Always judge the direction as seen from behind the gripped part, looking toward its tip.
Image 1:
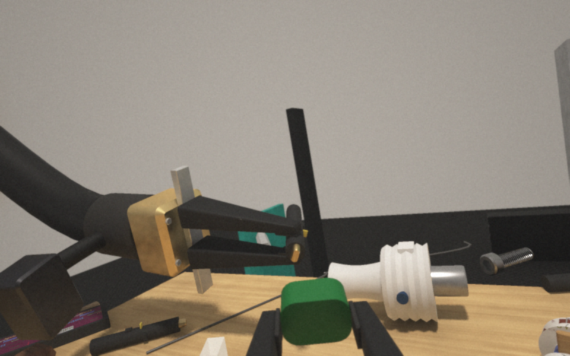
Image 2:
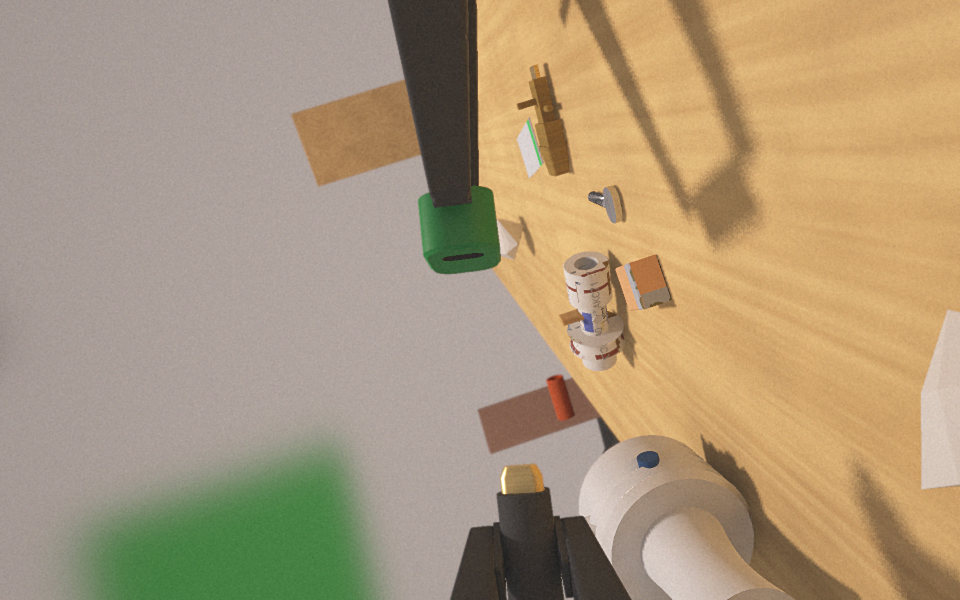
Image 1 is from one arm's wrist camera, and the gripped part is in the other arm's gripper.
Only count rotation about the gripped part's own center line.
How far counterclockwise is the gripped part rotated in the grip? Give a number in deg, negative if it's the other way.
+20.3
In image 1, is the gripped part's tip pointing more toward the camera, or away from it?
Toward
